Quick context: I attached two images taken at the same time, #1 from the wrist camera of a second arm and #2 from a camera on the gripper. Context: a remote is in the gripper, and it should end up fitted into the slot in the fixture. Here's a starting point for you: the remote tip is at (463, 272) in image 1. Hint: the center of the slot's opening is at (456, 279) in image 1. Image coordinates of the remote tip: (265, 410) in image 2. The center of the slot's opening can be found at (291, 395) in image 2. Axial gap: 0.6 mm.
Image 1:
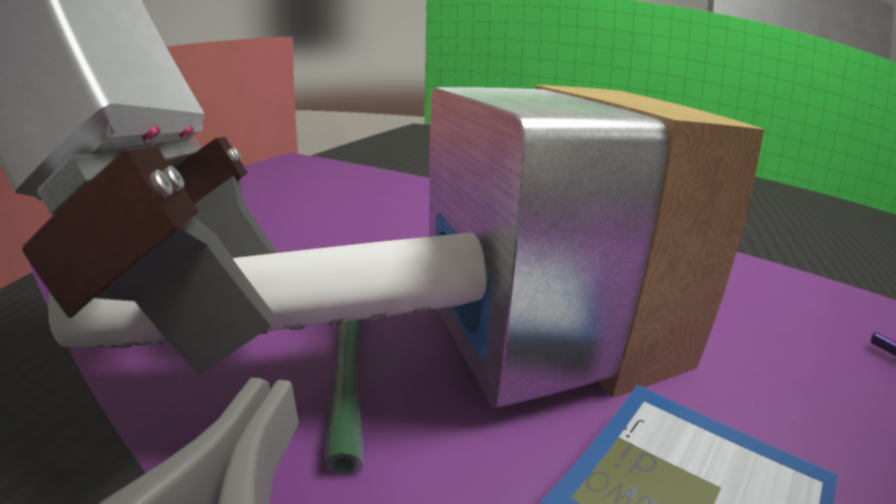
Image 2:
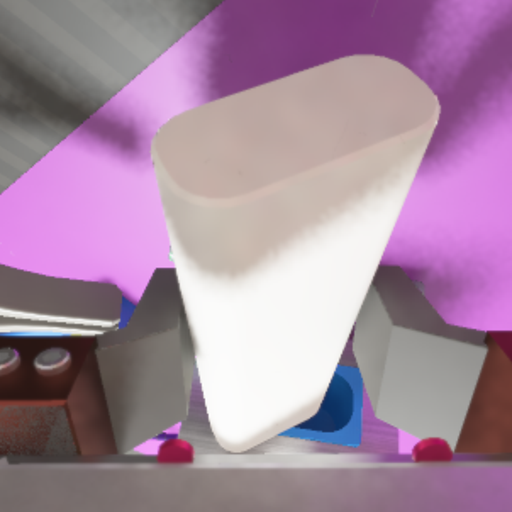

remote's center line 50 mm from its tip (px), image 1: (301, 292)
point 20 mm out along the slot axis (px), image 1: (397, 287)
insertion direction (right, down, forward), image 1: [0.95, -0.11, 0.28]
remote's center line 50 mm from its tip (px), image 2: (272, 351)
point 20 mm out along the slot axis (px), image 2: (296, 374)
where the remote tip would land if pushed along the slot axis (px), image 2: (265, 411)
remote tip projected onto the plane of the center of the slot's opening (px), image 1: (465, 272)
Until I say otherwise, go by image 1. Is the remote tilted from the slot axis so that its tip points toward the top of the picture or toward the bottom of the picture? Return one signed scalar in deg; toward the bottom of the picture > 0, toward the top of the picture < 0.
0
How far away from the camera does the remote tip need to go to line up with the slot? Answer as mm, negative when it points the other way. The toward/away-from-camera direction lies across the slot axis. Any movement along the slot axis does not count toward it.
11
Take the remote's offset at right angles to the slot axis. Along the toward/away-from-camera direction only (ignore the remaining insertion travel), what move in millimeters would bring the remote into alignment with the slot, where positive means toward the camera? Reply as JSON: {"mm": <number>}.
{"mm": -11}
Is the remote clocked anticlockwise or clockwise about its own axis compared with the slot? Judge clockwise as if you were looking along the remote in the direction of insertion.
anticlockwise
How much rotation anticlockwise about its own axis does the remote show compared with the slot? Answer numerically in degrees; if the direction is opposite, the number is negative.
36
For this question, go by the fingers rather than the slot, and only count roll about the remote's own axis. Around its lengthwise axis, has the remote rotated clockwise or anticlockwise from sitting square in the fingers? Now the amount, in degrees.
anticlockwise, 26 degrees
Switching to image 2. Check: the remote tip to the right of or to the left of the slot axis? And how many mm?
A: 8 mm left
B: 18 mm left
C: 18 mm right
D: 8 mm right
A
